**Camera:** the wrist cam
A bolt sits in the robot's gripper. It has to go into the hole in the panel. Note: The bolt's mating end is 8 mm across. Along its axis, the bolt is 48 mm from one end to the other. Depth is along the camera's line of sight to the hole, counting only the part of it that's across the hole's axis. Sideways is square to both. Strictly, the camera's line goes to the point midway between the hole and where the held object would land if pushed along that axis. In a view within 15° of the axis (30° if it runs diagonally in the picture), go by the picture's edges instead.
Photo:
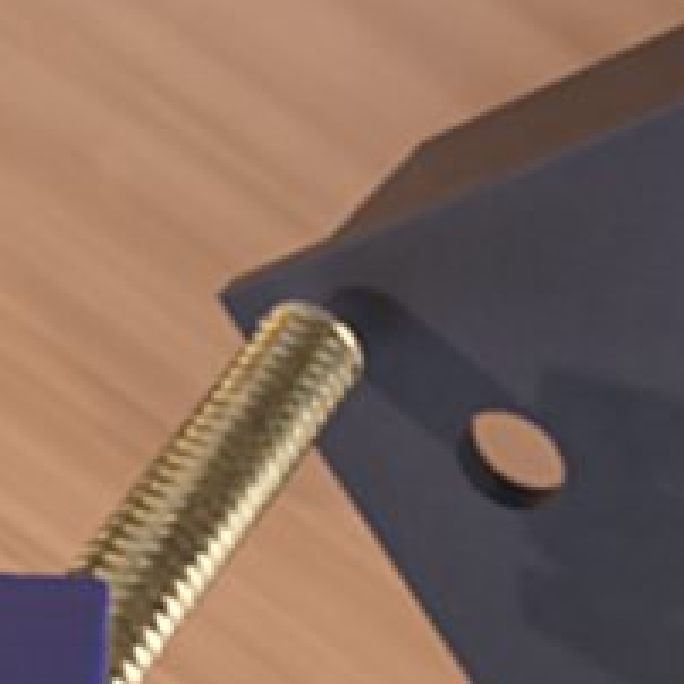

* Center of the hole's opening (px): [509, 462]
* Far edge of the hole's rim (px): [480, 494]
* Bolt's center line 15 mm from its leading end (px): [210, 483]
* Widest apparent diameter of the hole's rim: 117 px
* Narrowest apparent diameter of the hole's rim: 86 px
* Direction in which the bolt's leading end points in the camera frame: [0.44, -0.63, 0.65]
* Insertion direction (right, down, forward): [0.43, -0.52, 0.74]
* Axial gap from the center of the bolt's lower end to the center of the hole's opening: 4.1 mm
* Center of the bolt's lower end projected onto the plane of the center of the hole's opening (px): [341, 317]

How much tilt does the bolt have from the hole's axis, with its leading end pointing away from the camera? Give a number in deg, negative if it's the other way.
-7

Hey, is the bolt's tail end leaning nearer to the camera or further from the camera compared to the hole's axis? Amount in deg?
7° further

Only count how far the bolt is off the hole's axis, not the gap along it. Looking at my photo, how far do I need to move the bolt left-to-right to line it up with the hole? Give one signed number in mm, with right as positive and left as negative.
+16.0 mm

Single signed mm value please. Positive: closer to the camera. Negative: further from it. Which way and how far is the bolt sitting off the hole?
0.7
